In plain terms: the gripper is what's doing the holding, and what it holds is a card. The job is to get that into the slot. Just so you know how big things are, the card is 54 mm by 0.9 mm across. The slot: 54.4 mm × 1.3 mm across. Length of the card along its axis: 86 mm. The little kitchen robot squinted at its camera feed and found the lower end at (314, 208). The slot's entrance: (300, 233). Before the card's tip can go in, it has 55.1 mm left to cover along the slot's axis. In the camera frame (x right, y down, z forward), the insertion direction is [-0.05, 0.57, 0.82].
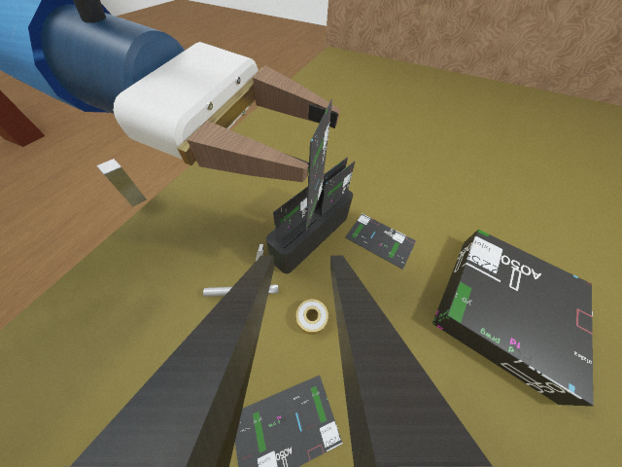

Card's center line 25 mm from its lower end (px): (316, 189)
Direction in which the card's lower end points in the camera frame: [-0.05, 0.58, 0.82]
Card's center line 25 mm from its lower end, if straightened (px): (316, 189)
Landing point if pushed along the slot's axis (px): (311, 241)

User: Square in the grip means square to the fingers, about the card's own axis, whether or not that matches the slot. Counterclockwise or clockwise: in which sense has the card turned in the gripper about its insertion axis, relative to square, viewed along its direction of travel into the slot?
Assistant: Counterclockwise

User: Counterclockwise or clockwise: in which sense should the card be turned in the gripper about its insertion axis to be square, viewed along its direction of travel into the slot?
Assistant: Clockwise

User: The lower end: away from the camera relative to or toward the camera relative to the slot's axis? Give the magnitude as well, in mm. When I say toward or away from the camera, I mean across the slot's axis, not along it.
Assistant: Toward, 10 mm

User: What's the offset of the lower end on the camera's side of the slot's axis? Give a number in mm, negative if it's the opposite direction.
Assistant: 10

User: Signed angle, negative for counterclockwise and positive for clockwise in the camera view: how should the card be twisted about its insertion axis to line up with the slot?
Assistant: 26°

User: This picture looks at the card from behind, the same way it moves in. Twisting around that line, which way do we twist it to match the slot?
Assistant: Clockwise.
